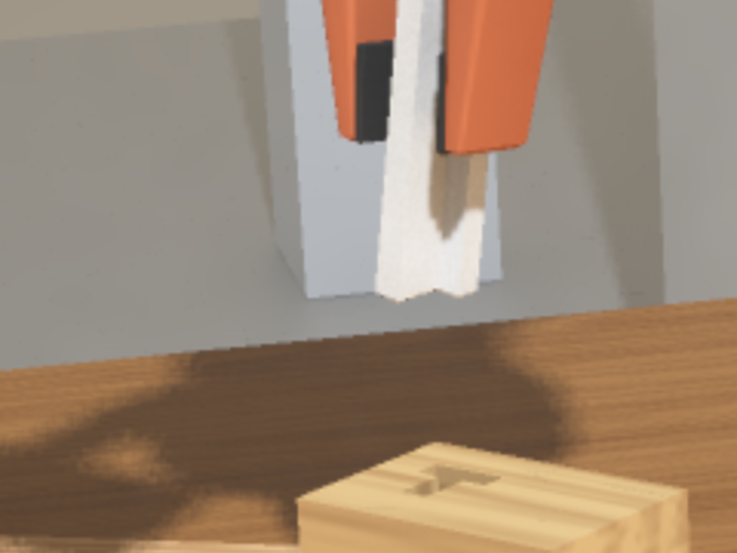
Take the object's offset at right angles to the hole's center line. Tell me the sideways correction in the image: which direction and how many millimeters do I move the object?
Right, 2 mm

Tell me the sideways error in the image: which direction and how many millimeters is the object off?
Left, 2 mm

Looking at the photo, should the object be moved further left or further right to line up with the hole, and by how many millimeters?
Further right, 2 mm

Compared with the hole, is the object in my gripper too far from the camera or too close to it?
It's too close to the camera.

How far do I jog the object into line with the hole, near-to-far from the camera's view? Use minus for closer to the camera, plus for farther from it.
+2 mm

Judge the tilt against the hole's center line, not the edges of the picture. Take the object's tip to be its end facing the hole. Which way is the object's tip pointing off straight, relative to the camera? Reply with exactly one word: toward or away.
away

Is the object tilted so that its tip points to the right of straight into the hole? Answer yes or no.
no
